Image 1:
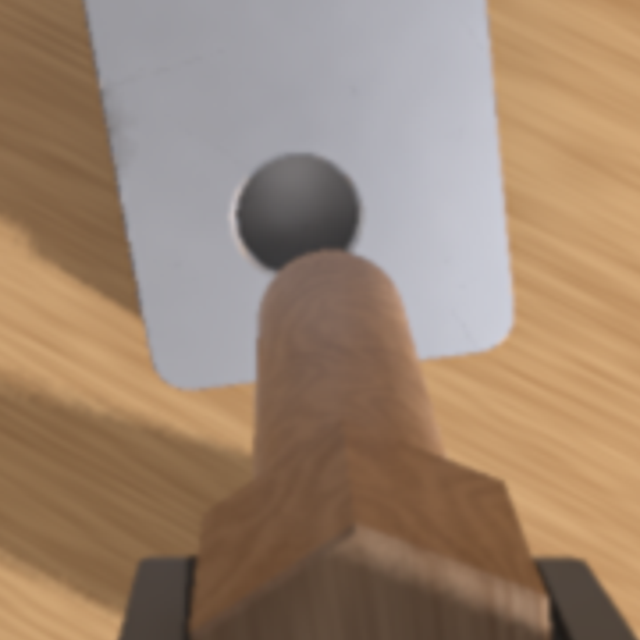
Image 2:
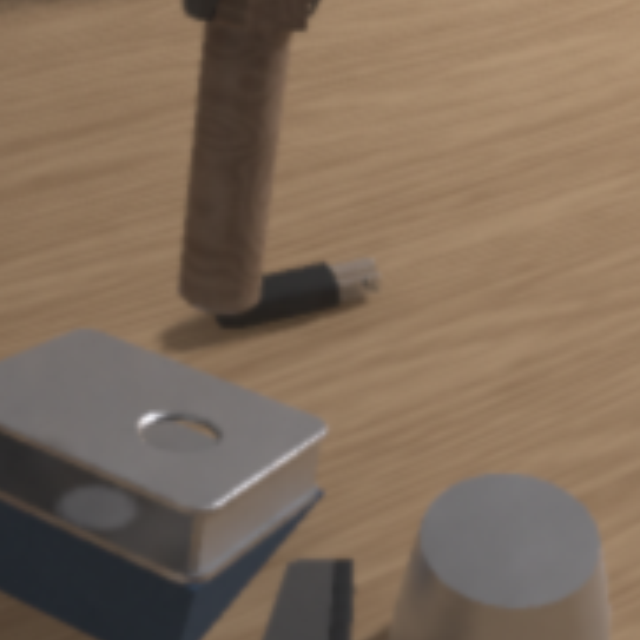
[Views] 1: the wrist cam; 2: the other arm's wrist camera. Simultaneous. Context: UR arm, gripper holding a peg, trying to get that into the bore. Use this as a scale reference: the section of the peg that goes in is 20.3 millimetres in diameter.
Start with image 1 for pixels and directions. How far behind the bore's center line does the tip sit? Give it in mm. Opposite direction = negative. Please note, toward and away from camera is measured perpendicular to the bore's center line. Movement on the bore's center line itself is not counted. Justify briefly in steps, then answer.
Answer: Image 1: tip at (330, 316), bore at (297, 218)
Image 2: tip at (217, 301), bore at (180, 431)
Let g be the gap along the axis, d the offset away from image 1's camera, and s the offset to the right in image 1
s ≈ 3.7 mm
In image 1 it looks 13.9 mm out along the axis: 0.26 g + 0.97 d - 0.03 s = 13.9
In image 2 it looks 33.3 mm out along the axis: 0.88 g - 0.28 d + 0.39 s = 33.3
Solving: g = 37.6 mm, d = 4.4 mm
Answer: 4.4

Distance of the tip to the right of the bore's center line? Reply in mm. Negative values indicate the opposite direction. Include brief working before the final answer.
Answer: Tip at (330, 316), bore at (297, 218)
Gap along the axis ≈ 37.7 mm
Pushed straight in, it lands at (321, 242)
Its miss has a component of 22.2 px to the right
Scale that way ≈ 6.07 px/mm
Offset = 22.2 / 6.07 = 3.7 mm
Answer: 3.7
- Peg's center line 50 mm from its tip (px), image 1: (349, 471)
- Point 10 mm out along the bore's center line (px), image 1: (298, 234)
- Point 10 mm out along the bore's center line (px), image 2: (183, 397)
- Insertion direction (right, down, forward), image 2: [-0.16, 0.90, 0.40]
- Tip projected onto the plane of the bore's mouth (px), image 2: (202, 433)
